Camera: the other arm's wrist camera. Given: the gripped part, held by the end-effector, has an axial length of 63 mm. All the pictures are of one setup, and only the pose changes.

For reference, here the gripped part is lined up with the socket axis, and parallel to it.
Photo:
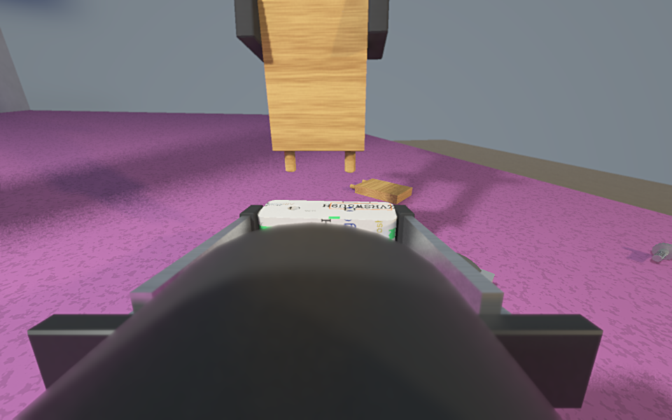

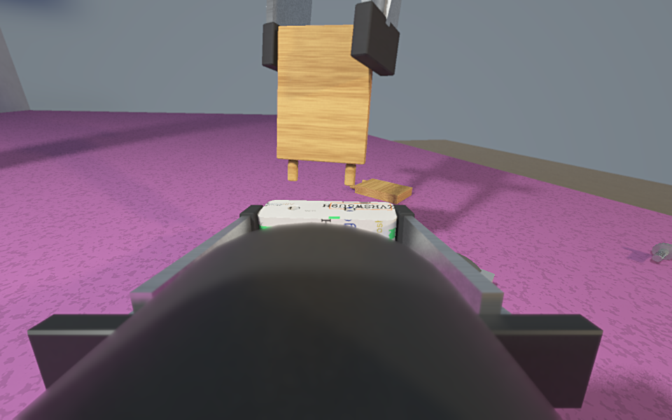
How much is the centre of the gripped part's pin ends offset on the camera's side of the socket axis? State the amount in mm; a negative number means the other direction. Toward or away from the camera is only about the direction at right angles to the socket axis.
0
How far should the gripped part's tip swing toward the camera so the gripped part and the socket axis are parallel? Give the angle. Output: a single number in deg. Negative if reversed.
-10
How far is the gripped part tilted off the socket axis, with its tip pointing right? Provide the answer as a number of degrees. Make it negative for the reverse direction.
-5
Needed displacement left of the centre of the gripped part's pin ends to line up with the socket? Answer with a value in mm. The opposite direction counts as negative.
0
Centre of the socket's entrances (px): [321, 208]
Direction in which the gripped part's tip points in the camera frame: [-0.06, 0.98, 0.21]

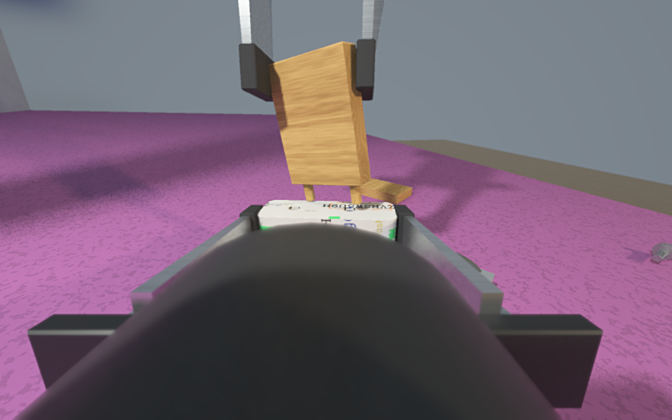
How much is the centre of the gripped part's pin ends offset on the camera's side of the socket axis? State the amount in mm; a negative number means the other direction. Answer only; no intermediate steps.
-3
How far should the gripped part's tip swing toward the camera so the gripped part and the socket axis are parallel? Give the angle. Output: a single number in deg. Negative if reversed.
-1
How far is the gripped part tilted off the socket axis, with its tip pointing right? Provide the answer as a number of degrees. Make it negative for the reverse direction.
8
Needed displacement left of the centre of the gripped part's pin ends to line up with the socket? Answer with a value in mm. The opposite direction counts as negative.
5
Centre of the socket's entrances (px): [321, 208]
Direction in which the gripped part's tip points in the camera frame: [0.16, 0.92, 0.36]

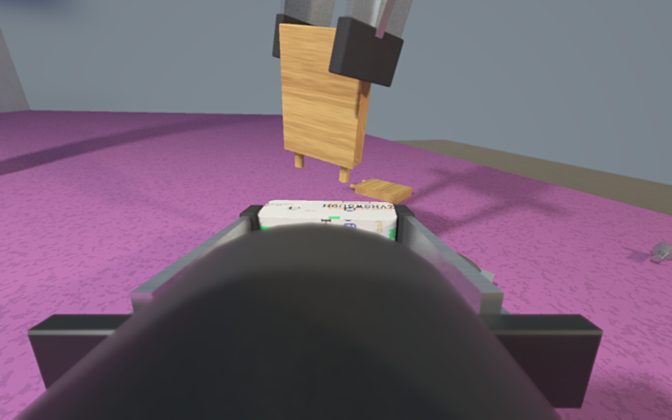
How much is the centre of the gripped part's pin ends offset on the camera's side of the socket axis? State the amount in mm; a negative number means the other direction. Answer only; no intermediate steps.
-17
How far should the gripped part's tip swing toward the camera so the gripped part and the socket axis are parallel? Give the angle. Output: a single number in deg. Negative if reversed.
12
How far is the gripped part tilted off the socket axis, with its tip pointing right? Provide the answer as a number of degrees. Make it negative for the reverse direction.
-4
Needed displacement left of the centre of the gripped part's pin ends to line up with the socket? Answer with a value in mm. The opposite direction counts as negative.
0
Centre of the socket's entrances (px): [321, 208]
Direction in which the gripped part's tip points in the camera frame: [-0.07, 0.82, 0.56]

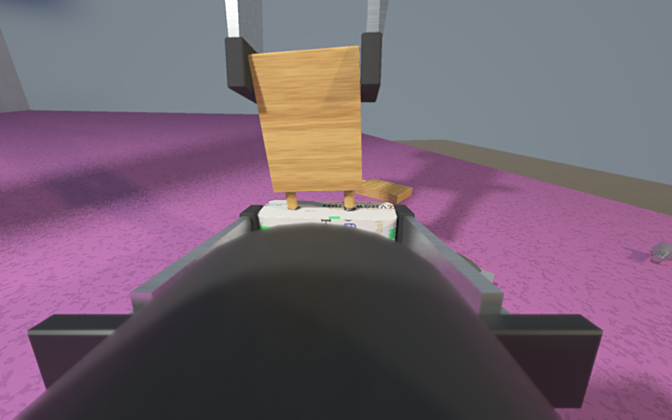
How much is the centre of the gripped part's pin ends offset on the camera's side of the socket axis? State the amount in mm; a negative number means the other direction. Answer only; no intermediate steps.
2
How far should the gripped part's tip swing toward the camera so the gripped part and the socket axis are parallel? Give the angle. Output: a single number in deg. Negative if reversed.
5
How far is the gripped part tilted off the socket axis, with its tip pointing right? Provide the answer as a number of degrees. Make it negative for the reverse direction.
3
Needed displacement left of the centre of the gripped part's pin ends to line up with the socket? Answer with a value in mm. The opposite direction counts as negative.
0
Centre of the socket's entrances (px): [321, 208]
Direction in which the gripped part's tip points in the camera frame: [0.07, 0.88, 0.47]

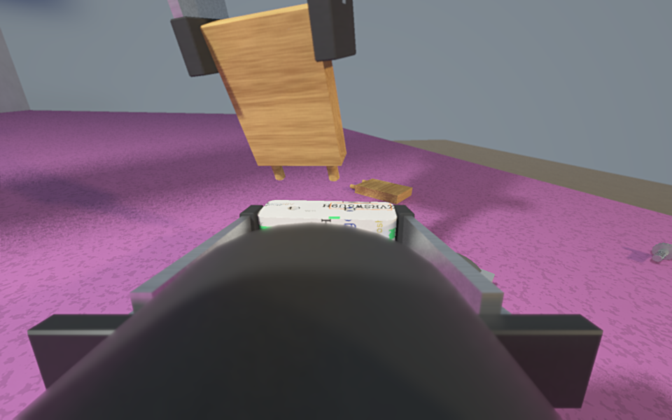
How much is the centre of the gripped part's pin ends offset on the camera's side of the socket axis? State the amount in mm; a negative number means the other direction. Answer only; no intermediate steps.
-2
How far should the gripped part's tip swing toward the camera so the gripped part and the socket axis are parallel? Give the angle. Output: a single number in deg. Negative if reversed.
18
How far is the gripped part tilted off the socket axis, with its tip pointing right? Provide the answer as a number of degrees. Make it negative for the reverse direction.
10
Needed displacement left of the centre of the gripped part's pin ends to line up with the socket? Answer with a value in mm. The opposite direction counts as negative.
-6
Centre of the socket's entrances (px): [321, 208]
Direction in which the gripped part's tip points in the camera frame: [0.16, 0.74, 0.66]
